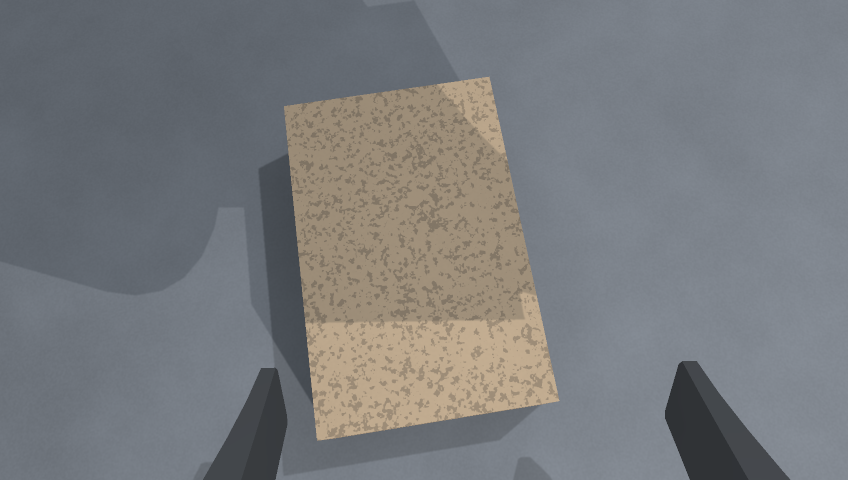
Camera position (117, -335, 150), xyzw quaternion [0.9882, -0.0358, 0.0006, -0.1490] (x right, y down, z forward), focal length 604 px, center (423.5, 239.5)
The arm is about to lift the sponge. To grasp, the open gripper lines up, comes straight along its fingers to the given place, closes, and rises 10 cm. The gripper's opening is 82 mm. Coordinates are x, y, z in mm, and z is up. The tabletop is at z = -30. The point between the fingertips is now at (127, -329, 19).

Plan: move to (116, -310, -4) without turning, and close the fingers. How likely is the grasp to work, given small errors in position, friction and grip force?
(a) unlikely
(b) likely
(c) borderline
b
